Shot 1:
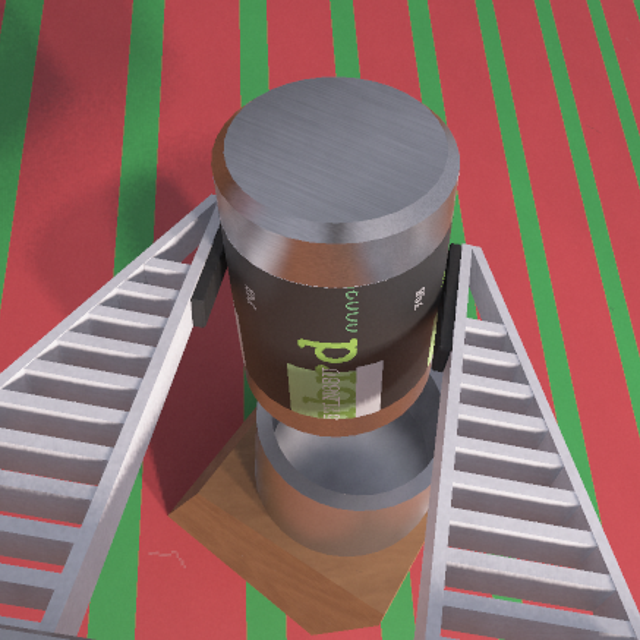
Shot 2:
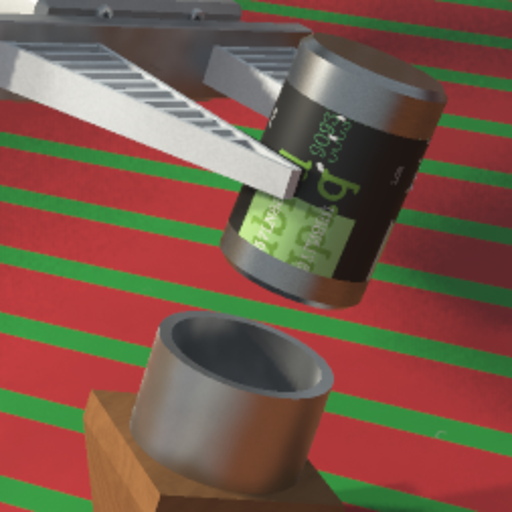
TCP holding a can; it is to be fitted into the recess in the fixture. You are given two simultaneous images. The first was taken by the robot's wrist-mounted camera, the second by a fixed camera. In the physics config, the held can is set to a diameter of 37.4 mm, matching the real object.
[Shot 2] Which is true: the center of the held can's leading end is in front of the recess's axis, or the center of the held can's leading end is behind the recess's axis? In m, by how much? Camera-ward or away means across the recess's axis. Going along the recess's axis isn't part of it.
0.005 m behind
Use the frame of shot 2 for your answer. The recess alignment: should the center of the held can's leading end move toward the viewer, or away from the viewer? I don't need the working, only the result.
Toward
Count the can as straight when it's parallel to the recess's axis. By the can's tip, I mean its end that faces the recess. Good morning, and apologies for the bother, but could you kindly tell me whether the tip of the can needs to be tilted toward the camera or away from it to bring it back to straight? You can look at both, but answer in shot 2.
Away
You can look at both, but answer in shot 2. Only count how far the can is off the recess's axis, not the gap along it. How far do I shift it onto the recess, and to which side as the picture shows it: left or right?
4 mm to the left
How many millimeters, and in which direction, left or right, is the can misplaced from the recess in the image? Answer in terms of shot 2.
4 mm, right
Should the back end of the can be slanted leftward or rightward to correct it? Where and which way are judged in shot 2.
It should be slanted leftward.
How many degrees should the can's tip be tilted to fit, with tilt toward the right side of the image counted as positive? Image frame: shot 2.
4.1°
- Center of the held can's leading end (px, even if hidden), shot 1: x=339, y=357
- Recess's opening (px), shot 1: x=359, y=410
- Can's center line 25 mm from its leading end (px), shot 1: x=338, y=278
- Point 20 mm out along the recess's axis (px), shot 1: x=370, y=362
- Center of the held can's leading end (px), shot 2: x=287, y=278
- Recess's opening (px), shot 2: x=246, y=353
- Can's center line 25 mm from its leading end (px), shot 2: x=326, y=185
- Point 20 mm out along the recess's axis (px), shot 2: x=270, y=280
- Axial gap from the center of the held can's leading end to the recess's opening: 0.020 m
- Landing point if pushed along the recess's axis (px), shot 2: x=263, y=350
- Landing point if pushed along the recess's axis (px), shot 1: x=331, y=406
